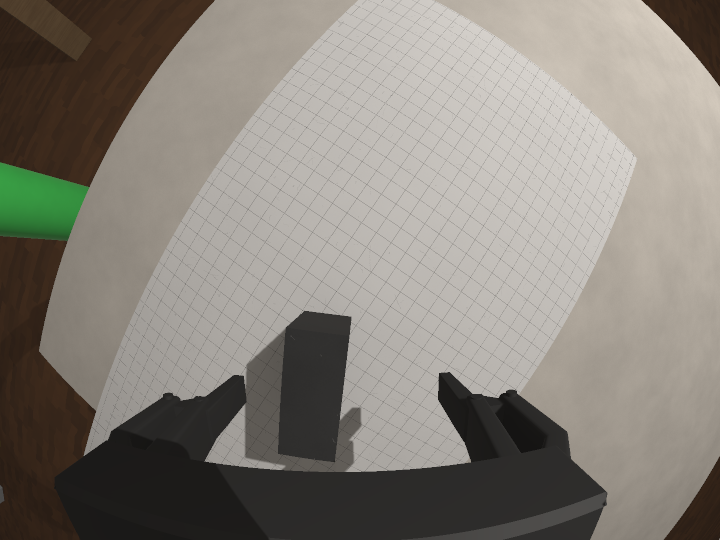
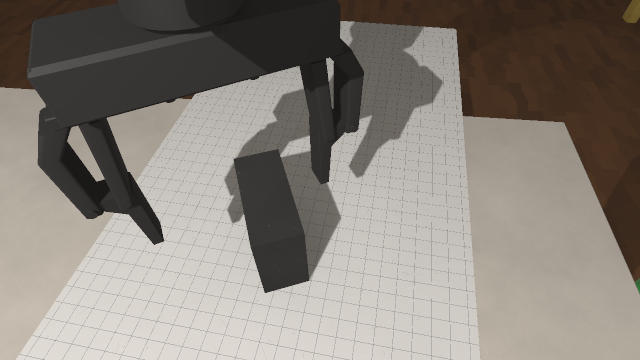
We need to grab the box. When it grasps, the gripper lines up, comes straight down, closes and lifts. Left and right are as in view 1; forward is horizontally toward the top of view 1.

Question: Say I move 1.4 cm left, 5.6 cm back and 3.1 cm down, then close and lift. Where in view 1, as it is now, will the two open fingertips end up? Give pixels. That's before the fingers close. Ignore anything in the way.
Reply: (248, 448) and (398, 451)

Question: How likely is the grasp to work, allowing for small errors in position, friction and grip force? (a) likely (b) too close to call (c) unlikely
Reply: c

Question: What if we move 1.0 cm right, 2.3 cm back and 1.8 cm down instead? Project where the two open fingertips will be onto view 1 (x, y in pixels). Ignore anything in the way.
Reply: (276, 415) and (446, 411)

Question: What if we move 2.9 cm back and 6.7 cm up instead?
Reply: (202, 519) and (472, 522)

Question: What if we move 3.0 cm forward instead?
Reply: (241, 331) and (441, 327)

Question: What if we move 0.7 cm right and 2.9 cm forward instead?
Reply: (254, 334) and (454, 329)

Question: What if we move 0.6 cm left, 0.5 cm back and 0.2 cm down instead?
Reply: (236, 395) and (425, 395)

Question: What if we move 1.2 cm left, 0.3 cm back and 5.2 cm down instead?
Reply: (253, 364) and (401, 363)

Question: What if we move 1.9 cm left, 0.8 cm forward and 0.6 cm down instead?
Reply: (214, 369) and (399, 370)

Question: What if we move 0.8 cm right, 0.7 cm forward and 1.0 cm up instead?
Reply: (253, 384) and (460, 379)
